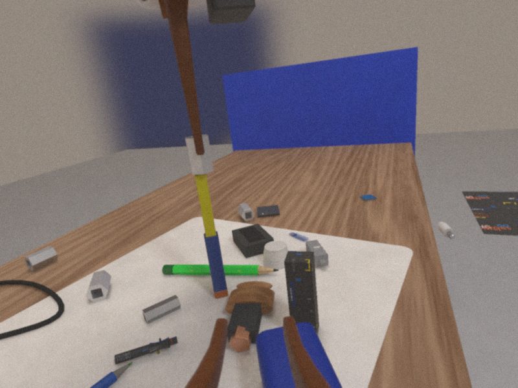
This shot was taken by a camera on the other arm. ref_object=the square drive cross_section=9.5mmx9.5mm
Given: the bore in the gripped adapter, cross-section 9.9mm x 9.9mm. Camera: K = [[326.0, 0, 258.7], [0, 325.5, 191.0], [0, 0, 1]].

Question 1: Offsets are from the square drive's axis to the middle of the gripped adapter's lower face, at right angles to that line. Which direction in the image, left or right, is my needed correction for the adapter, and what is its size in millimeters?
Left, 2.2 mm
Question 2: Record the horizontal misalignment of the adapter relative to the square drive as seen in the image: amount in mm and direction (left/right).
2.2 mm right
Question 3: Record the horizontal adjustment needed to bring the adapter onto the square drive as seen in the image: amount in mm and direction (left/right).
2.2 mm left
